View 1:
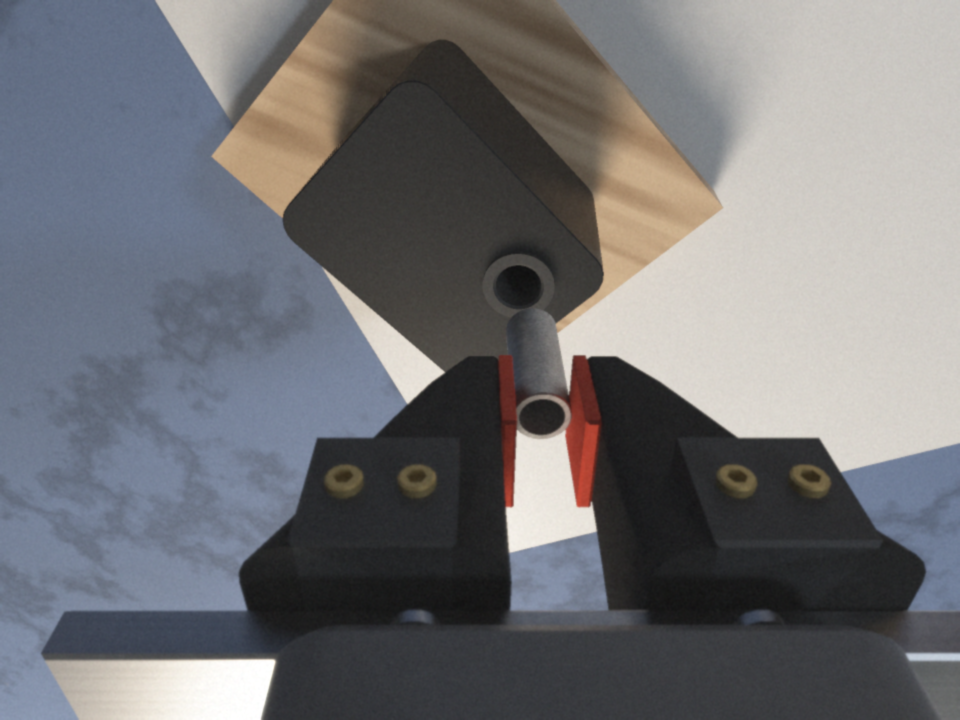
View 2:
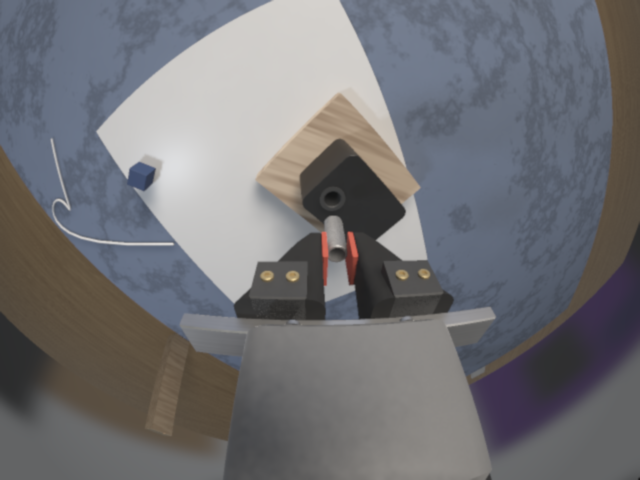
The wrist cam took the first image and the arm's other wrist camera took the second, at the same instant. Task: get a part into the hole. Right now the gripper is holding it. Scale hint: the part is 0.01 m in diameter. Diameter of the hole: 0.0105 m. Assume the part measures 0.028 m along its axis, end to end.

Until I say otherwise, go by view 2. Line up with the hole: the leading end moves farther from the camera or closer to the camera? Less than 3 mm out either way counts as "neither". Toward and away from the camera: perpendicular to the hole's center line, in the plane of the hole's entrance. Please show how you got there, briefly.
View 2: leading end at [333, 223], hole at [332, 199]
View 1: leading end at [531, 330], hole at [518, 287]
Let g be the gap along the axis, d the offset away from view 2's camera, and s the offset to the right in view 2
s ≈ -4.2 mm
In view 2 it looks 12.7 mm out along the axis: 0.46 g + 0.89 d + 0.02 s = 12.7
In view 1 it looks 8.3 mm out along the axis: 0.46 g - 0.83 d + 0.31 s = 8.3
Solving: g = 24.2 mm, d = 1.8 mm
So: neither

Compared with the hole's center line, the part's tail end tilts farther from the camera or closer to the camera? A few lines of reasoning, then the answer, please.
If it were straight, the part would be seen about 33° from end-on
It's seen about 32° from end-on
Its tail end leans 33 - 32 = 1° closer to the camera, so its leading end points farther from the camera
So: Closer
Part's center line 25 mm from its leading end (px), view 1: [540, 407]
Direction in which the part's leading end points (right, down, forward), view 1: [0.00, -0.57, 0.83]
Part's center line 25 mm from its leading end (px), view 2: [336, 250]
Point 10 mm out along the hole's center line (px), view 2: [335, 206]
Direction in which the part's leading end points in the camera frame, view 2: [0.00, -0.57, 0.83]
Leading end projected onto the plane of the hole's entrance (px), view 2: [327, 203]
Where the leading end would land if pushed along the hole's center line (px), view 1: [533, 275]

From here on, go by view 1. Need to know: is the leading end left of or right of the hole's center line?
Right

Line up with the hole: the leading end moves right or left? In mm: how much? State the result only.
Left, 3.3 mm
